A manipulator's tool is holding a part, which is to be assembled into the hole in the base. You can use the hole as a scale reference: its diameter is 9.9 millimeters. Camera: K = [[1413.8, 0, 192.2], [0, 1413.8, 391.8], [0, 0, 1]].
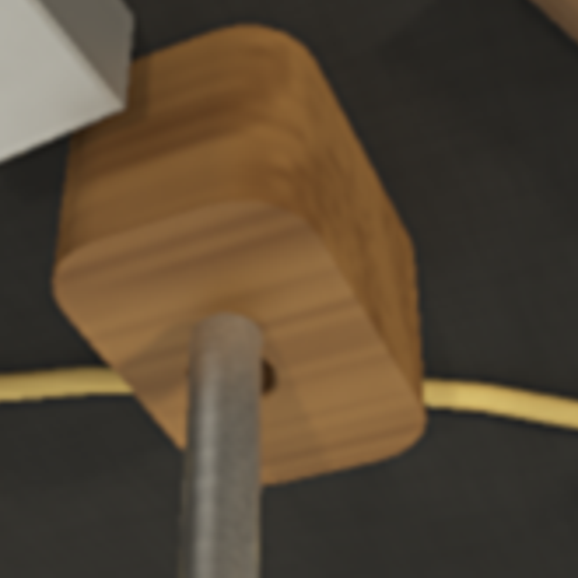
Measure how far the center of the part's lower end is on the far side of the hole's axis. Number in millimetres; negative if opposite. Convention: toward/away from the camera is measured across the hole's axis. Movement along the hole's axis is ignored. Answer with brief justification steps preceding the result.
Tip at [226, 336], hole at [232, 379]
Gap along the axis ≈ 2.6 mm
Pushed straight in, it lands at [226, 318]
Its miss has a component of 61.4 px towards the camera
Scale that way ≈ 5.6 px/mm
Offset = 61.4 / 5.6 = 11.0 mm
Answer: -11.0

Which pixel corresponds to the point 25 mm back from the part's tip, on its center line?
[219, 539]

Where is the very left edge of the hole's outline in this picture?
[188, 378]

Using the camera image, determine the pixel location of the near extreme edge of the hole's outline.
[232, 353]

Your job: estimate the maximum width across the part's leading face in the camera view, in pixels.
72 px

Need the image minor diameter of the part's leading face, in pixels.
45 px

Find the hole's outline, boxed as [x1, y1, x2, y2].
[188, 353, 275, 405]

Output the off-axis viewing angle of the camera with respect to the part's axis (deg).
51°

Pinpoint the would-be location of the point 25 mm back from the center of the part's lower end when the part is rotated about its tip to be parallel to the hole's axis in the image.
[219, 539]

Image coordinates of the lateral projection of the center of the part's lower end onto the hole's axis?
[231, 397]
